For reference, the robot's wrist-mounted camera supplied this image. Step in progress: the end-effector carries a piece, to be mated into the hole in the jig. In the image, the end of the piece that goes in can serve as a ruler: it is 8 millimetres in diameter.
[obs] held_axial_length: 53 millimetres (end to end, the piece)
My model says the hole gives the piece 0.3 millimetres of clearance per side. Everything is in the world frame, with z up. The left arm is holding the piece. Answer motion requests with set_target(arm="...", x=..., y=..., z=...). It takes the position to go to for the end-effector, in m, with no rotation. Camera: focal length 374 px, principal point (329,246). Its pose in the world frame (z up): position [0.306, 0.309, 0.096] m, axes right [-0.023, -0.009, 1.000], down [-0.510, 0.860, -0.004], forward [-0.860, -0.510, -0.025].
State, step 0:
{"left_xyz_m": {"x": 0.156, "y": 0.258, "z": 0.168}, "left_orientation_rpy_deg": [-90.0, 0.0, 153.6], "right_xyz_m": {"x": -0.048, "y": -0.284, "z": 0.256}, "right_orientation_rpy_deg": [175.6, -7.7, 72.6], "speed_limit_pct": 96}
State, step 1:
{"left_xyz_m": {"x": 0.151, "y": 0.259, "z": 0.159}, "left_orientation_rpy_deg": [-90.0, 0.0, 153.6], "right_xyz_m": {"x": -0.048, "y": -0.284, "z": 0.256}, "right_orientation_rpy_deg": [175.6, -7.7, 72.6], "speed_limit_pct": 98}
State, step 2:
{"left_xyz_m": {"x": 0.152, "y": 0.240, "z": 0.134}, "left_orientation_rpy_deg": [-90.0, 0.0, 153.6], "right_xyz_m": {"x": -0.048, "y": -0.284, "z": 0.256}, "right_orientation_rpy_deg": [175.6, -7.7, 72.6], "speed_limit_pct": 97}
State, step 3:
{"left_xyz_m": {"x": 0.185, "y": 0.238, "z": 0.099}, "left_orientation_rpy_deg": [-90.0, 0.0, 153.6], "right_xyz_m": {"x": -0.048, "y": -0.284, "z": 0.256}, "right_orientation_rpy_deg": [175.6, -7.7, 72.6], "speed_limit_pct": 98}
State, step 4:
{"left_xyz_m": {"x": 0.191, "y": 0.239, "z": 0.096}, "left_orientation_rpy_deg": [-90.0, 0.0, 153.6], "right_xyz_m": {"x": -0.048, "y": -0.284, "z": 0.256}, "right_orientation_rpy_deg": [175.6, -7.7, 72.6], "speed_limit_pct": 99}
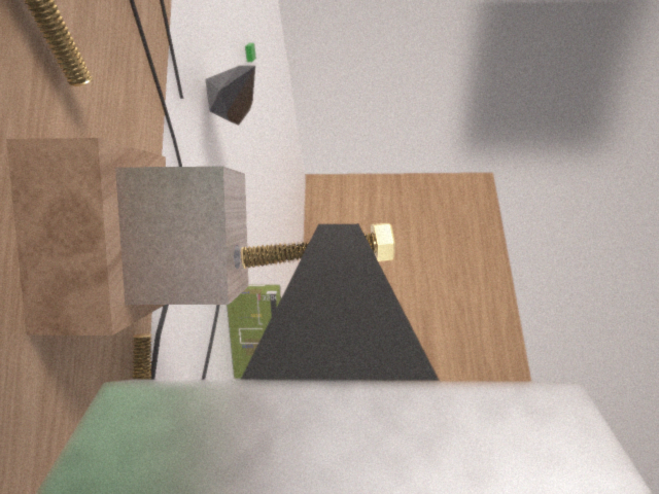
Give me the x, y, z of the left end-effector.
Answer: {"x": 0.191, "y": 0.239, "z": 0.096}
